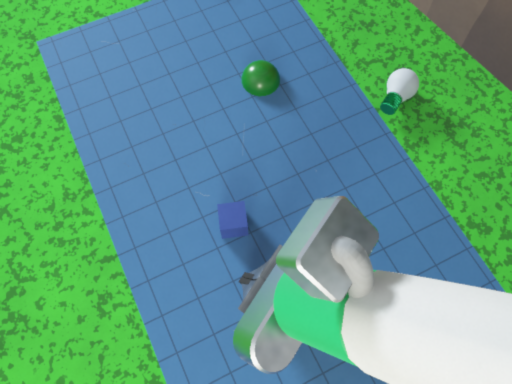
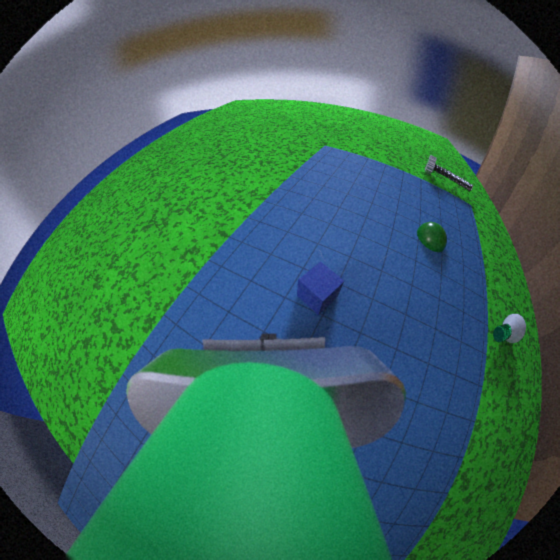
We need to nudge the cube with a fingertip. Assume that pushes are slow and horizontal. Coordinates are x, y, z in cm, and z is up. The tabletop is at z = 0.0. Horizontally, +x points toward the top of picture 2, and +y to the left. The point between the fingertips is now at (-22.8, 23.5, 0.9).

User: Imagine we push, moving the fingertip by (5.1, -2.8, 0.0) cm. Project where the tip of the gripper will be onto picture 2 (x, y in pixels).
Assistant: (305, 282)

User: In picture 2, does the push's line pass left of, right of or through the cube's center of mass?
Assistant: Left of it

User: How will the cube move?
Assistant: It slides, and turns clockwise by about 25° (seen from above).

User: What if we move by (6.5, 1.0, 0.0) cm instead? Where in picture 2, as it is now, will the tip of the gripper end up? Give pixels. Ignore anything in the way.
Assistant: (259, 269)

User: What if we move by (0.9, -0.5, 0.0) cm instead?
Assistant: (277, 332)

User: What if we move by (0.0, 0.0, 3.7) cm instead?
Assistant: (264, 326)
